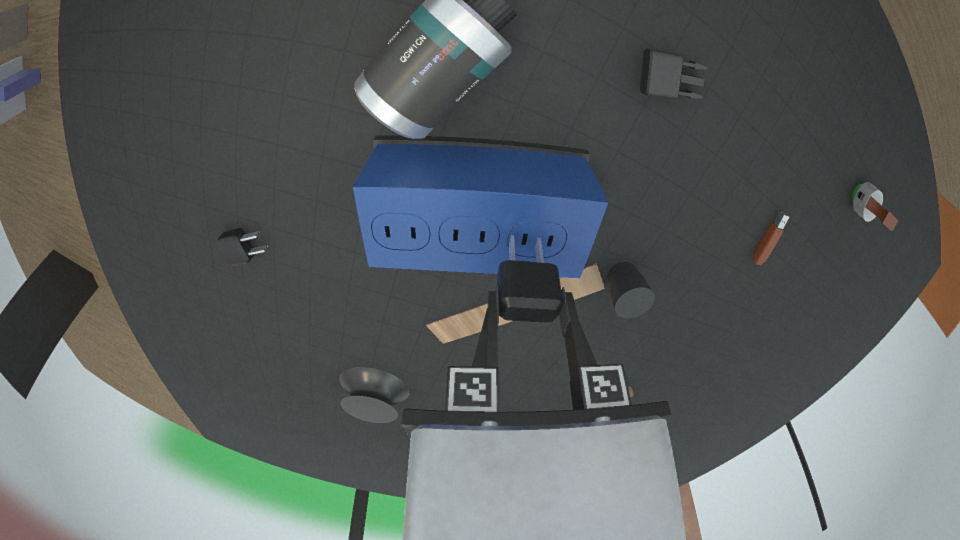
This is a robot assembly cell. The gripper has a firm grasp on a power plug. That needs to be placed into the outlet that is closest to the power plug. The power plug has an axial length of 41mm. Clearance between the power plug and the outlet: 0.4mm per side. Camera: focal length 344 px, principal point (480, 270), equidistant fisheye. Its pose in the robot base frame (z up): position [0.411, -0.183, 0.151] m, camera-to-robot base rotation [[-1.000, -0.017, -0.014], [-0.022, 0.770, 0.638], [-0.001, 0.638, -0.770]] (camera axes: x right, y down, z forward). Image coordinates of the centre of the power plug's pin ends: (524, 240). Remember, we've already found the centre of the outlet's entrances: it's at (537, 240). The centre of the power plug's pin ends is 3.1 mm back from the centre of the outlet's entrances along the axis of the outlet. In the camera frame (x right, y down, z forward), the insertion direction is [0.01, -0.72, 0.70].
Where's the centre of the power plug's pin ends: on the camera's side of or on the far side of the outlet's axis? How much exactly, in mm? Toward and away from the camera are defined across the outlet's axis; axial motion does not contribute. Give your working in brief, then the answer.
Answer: Tip at (524, 240), outlet at (537, 240)
Gap along the axis ≈ 3.1 mm
Pushed straight in, it lands at (524, 236)
Its miss has a component of 5.6 px towards the camera
Scale that way ≈ 1.57 px/mm
Offset = 5.6 / 1.57 = 3.6 mm
Answer: 3.6 mm to the camera's side
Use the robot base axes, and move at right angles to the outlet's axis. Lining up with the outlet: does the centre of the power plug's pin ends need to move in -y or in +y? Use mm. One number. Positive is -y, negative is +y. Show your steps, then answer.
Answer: Move right ≈ 6.1 mm, along [-0.97, -0.23, 0.03]
Move away from the camera ≈ 3.6 mm, along [-0.24, 0.97, -0.10]
y: 6.1 × -0.23 + 3.6 × 0.97 = 2.1 mm
Answer: -2.1
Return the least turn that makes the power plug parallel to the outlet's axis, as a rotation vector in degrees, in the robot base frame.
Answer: [4, -1, 0]
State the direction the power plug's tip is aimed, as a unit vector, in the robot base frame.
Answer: [-0.03, -0.18, -0.98]
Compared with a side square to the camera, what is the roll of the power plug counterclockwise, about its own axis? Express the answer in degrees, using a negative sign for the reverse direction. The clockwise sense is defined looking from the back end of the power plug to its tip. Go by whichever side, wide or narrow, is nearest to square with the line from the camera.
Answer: -13
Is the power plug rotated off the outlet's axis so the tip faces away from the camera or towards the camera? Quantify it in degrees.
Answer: 4° towards
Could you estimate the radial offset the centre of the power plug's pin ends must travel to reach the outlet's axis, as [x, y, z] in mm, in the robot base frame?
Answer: [-6.7, 2.1, -0.2]
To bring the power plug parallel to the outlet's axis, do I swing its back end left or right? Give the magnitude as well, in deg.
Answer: 2° right
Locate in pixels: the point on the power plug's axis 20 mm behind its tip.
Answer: (527, 273)
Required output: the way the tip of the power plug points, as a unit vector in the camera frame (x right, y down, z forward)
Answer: [0.03, -0.77, 0.64]
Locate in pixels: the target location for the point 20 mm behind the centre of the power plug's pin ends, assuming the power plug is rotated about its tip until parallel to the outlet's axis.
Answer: (528, 271)
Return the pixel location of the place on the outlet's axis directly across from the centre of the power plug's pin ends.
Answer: (538, 244)
